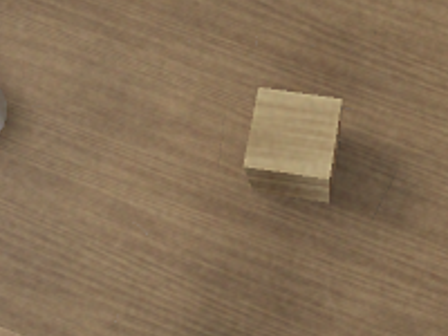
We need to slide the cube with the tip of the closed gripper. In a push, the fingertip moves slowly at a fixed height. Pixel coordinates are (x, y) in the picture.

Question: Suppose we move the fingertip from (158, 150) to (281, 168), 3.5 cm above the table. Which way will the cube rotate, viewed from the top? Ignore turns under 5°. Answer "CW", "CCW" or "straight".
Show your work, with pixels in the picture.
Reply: In the picture, it goes mostly right.
The center of mass is at (295, 147). Projected to the push's height, it's at (293, 136).
The push's line passes below the center of mass.
Pushing right, below the center of mass, turns it counterclockwise.
Answer: CCW
